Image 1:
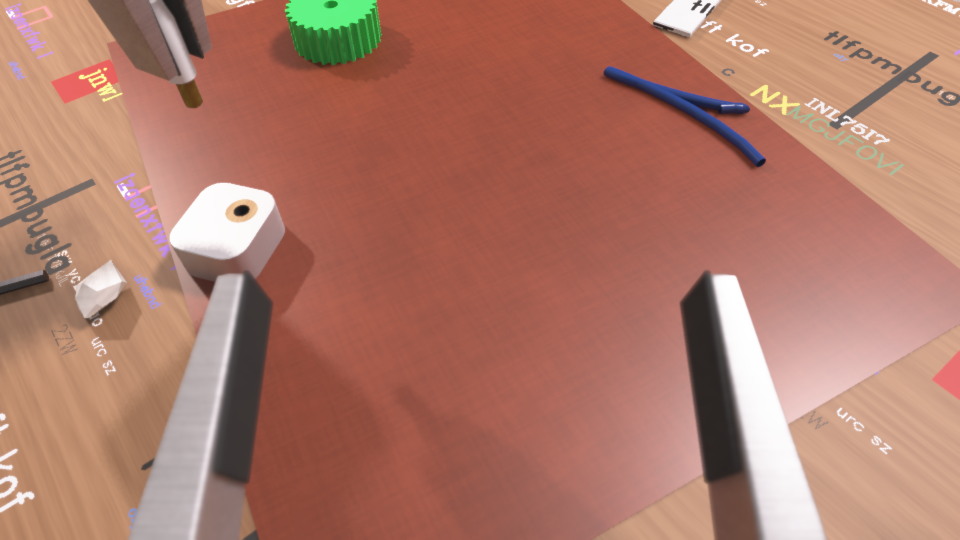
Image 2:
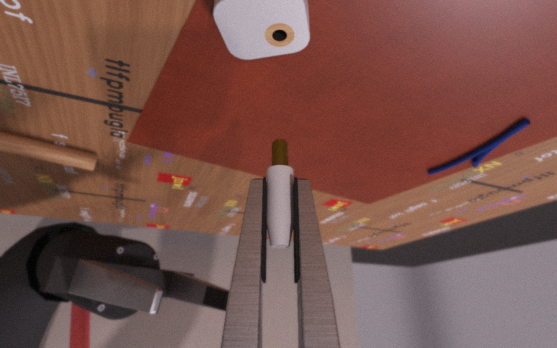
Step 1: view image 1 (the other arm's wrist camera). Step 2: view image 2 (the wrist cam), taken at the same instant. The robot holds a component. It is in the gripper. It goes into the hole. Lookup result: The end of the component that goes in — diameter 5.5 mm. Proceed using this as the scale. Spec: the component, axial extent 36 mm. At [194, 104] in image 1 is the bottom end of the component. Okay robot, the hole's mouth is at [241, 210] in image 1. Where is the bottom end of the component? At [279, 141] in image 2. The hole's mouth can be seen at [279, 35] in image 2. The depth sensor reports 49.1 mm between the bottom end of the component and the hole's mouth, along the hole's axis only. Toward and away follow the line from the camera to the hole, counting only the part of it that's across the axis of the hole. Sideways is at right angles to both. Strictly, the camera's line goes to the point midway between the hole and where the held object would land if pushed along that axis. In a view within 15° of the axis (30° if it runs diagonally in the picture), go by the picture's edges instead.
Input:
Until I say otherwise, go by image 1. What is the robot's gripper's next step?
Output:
It's lined up and straight, so slide it straight in.
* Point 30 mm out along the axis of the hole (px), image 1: [215, 150]
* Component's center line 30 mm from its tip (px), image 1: [156, 18]
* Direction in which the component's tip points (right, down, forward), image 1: [0.02, 0.62, 0.79]
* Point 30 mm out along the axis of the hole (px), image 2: [279, 96]
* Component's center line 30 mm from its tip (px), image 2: [280, 227]
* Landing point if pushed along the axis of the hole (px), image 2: [279, 35]
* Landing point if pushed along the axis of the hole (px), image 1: [241, 210]
